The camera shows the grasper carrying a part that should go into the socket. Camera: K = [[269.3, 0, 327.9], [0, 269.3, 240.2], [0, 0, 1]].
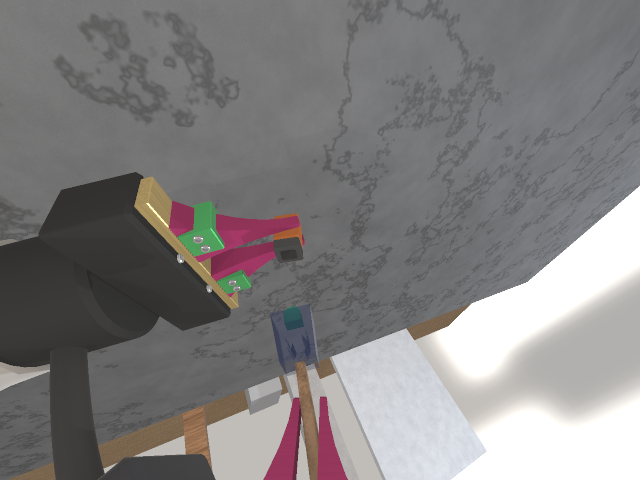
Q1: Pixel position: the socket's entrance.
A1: (288, 254)
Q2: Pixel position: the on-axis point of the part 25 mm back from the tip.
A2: (299, 359)
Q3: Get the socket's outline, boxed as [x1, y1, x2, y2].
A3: [278, 249, 298, 260]
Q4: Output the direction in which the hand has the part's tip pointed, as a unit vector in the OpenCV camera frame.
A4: [-0.23, -0.71, 0.67]
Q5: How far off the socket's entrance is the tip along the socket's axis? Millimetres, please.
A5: 34.6 mm
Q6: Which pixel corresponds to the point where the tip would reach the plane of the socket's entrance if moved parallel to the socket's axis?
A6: (290, 253)
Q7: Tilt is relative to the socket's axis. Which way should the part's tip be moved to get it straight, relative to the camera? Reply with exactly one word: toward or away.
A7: toward
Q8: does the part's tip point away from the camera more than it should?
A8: yes
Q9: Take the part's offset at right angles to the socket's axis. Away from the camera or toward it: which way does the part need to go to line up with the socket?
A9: away
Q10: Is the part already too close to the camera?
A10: Yes
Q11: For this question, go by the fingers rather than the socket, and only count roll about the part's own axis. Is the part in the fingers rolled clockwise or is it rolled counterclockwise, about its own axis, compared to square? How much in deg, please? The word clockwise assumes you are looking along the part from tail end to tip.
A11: Unclear from this view: probably between 6 degrees clockwise and 23 degrees counterclockwise. A closer look or another angle would help.
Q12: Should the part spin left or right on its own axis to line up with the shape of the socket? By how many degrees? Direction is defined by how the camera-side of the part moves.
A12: Hard to tell from this view: probably between 9 degrees left and 20 degrees right. I'd look again from closer, or from another side.
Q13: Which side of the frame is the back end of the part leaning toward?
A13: Right
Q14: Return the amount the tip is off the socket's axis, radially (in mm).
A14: 1.9
